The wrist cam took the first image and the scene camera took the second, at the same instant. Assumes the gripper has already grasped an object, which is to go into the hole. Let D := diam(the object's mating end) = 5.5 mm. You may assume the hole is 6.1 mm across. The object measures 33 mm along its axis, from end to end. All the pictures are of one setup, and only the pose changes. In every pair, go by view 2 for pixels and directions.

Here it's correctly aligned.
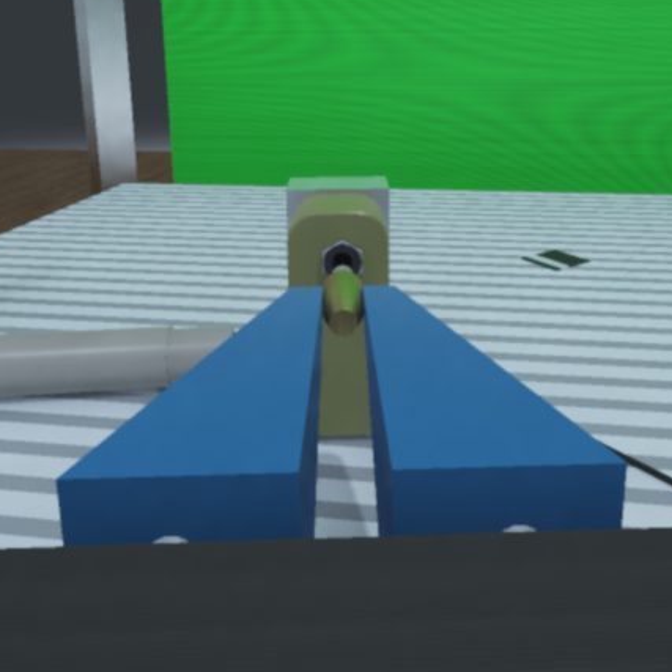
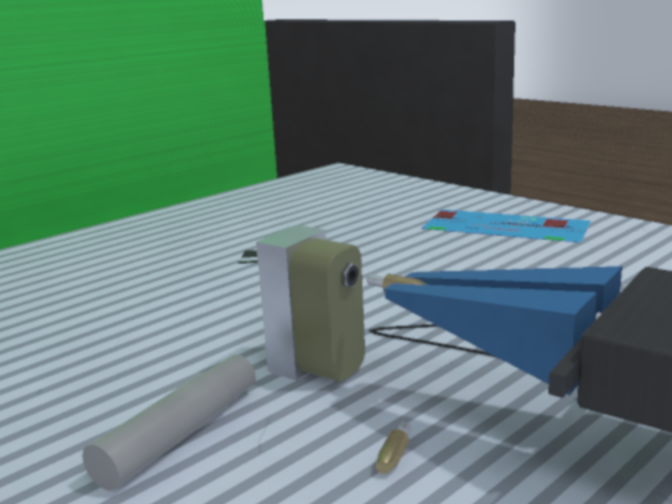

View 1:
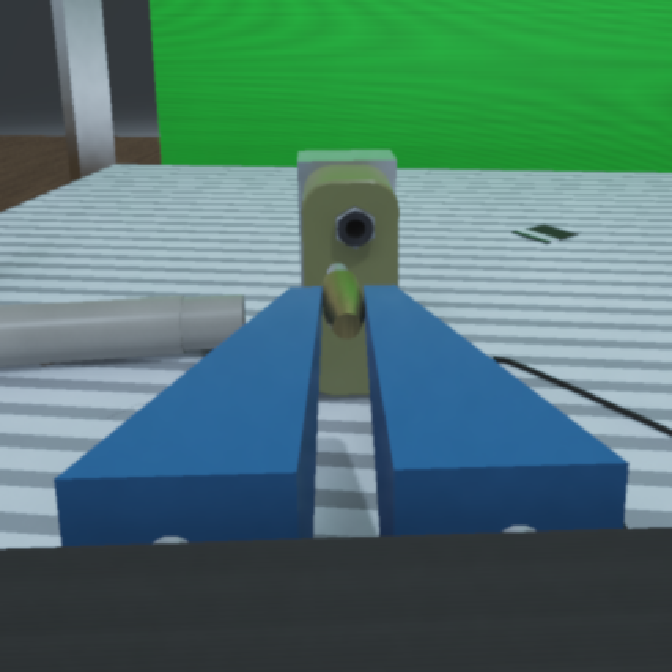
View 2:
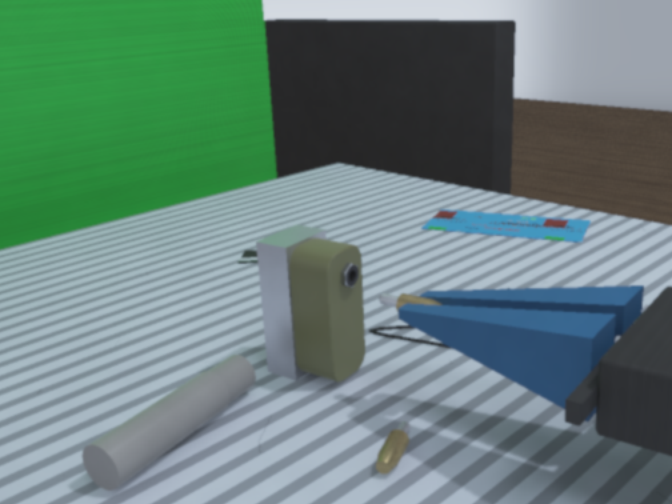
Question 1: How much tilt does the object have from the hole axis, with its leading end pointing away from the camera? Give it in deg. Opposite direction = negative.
-2

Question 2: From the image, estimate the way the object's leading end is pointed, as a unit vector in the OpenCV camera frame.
[-0.85, -0.18, 0.50]

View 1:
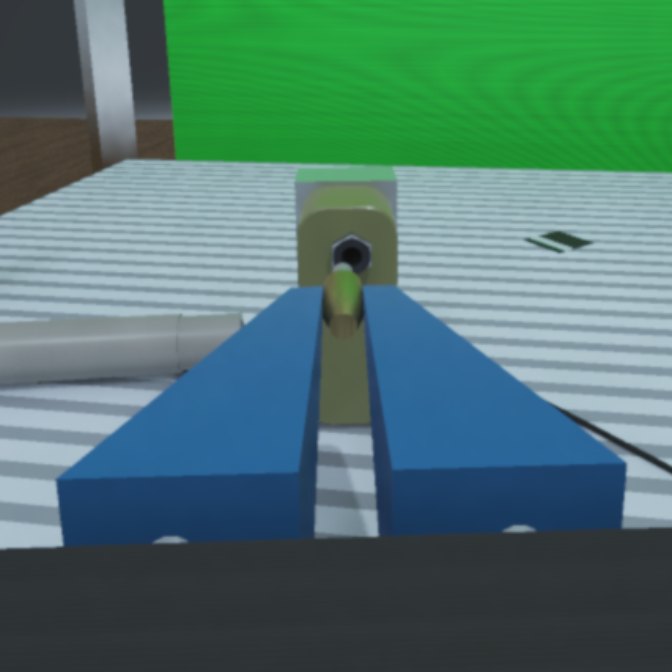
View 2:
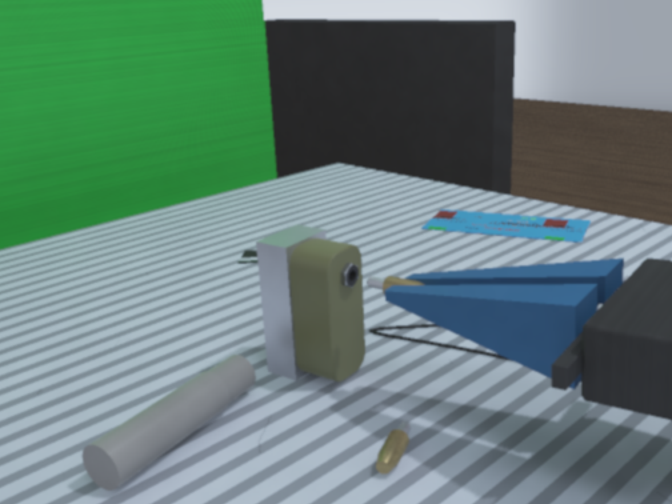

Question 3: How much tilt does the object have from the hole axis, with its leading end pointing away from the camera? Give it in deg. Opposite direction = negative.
0

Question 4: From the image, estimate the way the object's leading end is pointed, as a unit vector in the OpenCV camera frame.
[-0.83, -0.17, 0.54]

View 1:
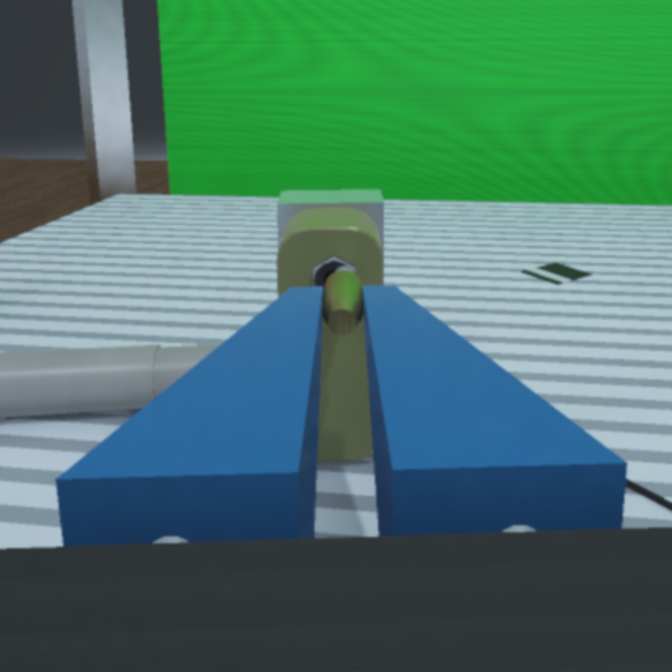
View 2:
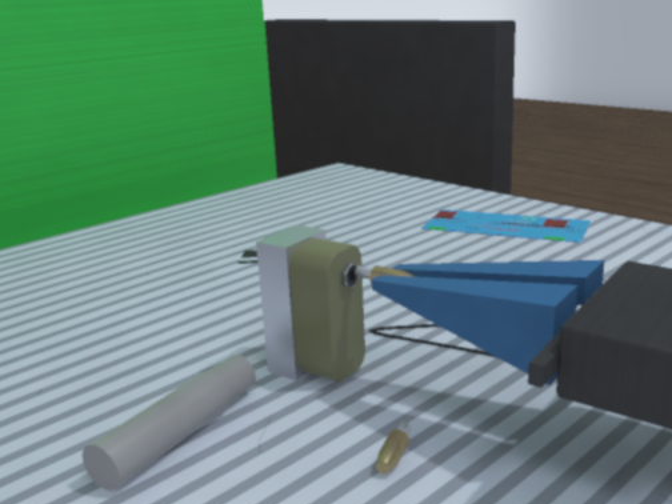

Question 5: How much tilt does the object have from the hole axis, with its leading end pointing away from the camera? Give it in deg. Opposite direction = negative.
1

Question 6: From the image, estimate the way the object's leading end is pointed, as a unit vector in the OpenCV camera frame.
[-0.81, -0.17, 0.56]

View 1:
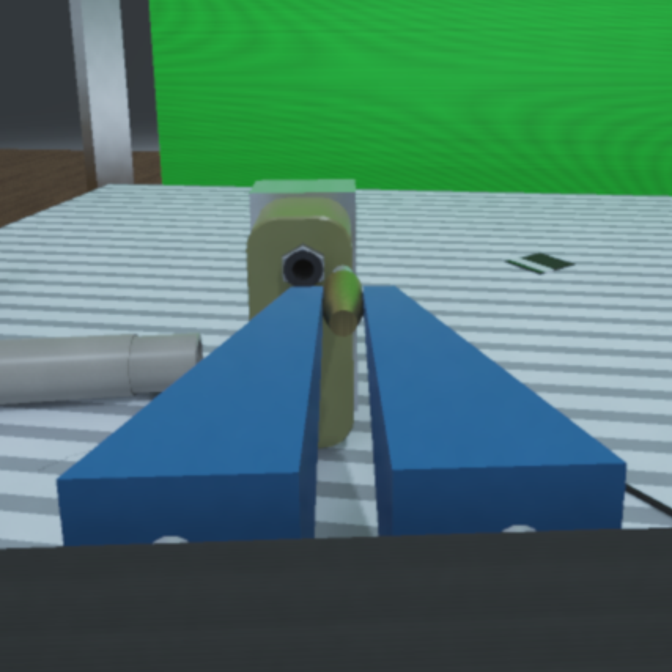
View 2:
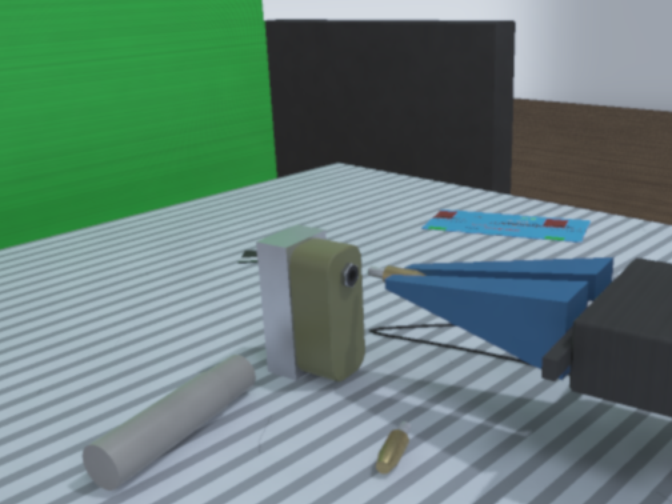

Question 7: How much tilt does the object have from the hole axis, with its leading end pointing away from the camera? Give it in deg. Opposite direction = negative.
0

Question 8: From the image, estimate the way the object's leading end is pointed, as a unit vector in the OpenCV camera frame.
[-0.83, -0.17, 0.54]

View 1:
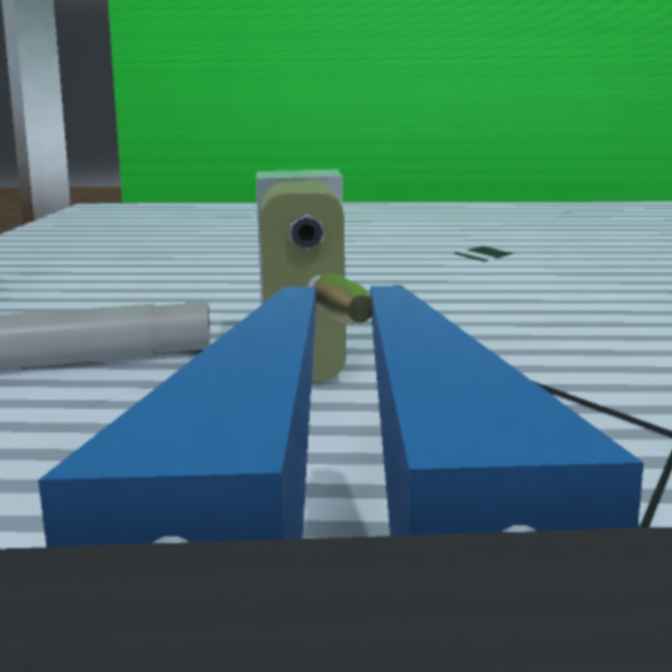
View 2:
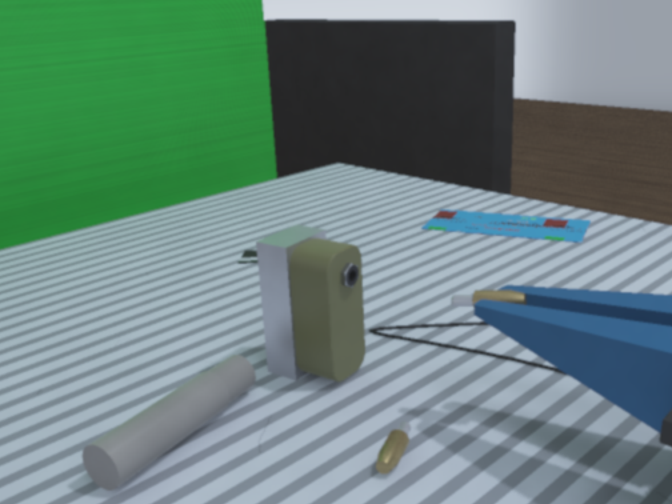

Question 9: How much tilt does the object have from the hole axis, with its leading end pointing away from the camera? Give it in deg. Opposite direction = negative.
-9

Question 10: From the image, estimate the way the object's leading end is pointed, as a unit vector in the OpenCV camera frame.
[-0.92, 0.02, 0.38]
